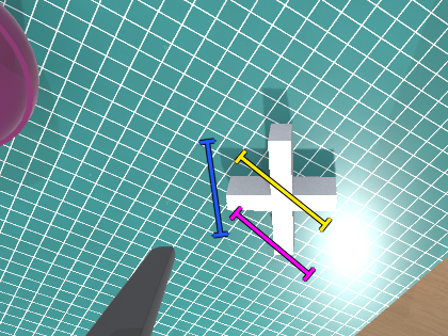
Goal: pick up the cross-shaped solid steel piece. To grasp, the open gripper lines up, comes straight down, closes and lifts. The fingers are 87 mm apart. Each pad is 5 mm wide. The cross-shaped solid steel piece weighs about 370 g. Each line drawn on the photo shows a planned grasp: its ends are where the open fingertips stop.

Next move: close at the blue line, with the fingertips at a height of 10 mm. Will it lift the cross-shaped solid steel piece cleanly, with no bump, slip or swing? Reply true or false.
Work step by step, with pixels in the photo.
Open fingertips: [220, 234] and [207, 141]
Way in: clear.
Between the pads: nothing. They close 8 mm to the side of it.
Answer: false
